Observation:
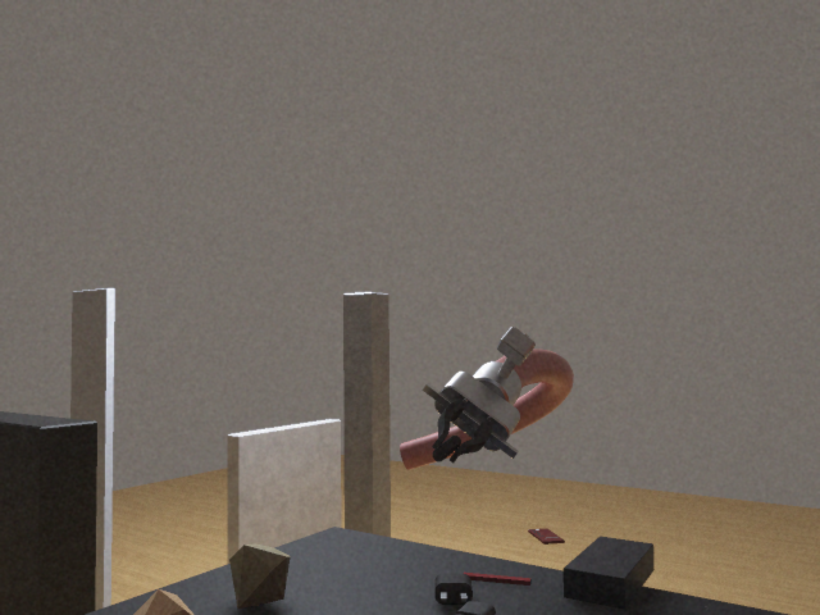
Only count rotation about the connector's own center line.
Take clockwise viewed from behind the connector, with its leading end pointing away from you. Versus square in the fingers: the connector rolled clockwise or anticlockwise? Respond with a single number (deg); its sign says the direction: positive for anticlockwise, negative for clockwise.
15

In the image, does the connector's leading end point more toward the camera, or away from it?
Toward

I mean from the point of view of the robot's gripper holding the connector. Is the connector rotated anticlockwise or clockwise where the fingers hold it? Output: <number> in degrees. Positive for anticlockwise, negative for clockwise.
15

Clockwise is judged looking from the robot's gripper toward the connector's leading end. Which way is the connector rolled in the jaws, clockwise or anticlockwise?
Anticlockwise
